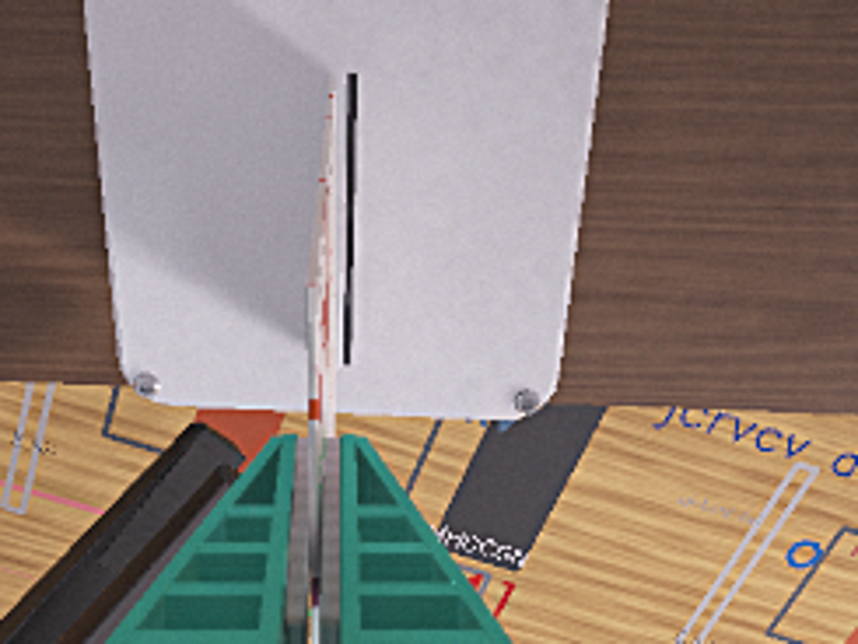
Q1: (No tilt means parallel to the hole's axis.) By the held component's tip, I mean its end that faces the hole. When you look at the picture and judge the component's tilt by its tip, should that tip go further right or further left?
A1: The tip should go further right.

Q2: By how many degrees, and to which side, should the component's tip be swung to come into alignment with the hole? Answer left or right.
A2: 2.0 degrees, right

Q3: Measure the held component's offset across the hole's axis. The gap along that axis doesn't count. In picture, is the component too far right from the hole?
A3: No

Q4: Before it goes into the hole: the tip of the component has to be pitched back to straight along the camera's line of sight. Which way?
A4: Toward the lens
